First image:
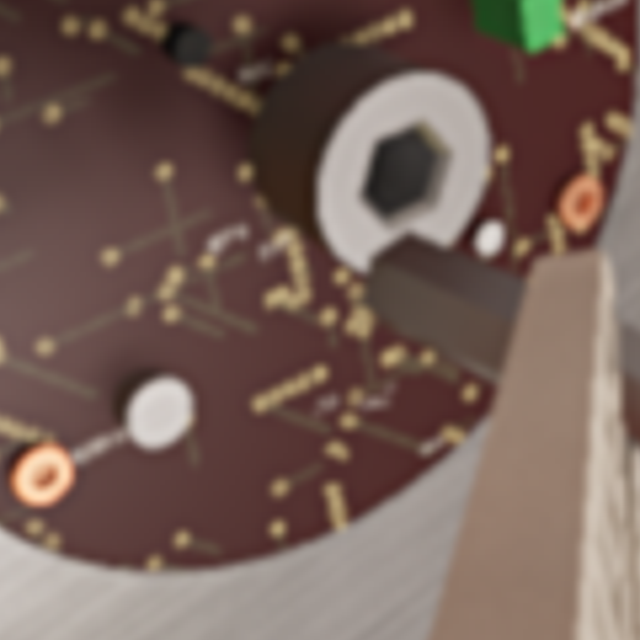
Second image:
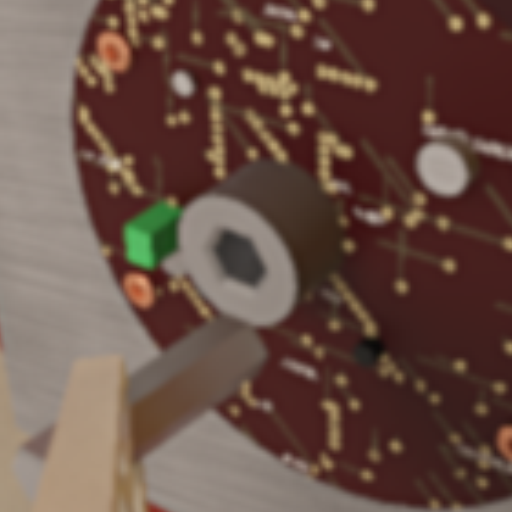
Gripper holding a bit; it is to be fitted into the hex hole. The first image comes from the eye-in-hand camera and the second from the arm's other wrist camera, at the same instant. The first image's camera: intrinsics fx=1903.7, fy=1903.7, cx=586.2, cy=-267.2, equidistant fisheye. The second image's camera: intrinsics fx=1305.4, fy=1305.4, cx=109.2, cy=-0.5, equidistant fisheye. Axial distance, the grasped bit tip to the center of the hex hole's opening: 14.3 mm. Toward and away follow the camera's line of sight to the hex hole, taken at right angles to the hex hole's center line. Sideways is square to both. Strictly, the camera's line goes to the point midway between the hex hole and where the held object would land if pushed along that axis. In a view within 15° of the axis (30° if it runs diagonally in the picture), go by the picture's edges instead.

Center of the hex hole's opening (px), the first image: [406, 175]
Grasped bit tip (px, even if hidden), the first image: [394, 277]
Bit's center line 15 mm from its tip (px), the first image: [511, 332]
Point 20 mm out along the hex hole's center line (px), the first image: [538, 242]
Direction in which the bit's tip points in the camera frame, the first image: [-0.73, -0.12, 0.67]
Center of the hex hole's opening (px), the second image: [235, 262]
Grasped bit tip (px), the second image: [243, 341]
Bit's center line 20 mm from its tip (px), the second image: [131, 419]
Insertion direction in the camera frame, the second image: [0.67, -0.34, 0.66]
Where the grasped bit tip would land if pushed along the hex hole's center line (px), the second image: [306, 288]
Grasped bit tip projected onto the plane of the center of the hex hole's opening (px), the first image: [305, 225]
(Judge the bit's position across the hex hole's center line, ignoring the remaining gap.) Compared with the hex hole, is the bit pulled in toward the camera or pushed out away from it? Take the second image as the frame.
Pulled in
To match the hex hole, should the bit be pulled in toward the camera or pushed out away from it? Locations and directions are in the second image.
Pushed out
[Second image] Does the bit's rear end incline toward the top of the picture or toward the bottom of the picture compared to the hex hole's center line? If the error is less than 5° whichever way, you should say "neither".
neither
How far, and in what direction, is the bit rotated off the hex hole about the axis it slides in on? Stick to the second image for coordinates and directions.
5 degrees counterclockwise
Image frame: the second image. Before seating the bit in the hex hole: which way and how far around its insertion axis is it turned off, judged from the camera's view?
counterclockwise 5°
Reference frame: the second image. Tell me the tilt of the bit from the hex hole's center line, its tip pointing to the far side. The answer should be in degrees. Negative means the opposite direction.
-3
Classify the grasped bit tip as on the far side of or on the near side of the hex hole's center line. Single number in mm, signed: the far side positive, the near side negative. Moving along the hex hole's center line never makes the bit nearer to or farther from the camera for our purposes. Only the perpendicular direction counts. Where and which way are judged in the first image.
-8.3
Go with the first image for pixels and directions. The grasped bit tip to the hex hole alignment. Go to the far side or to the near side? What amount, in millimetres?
8.3 mm to the far side
